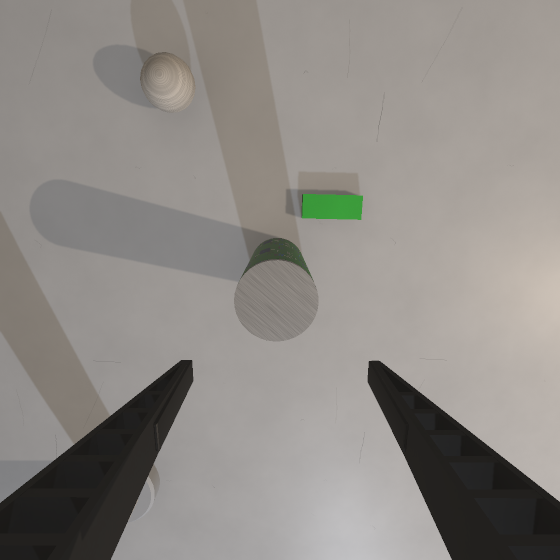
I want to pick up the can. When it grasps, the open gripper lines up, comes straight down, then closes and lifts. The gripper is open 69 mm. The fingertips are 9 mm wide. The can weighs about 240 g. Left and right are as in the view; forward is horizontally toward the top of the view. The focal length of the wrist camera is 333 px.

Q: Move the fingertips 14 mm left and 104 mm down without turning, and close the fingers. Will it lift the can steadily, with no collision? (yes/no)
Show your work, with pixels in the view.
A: Open fingertips: (210, 297) and (308, 297)
Their height above the table: 110 mm
Way in: a finger hits the can at (312, 314).
Answer: no

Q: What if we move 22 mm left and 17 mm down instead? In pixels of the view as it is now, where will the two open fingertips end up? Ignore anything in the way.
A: (152, 351) and (308, 352)

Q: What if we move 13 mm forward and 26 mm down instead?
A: (205, 317) and (354, 318)

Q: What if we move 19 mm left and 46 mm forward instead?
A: (133, 253) and (323, 254)

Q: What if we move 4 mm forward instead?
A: (192, 360) and (368, 361)
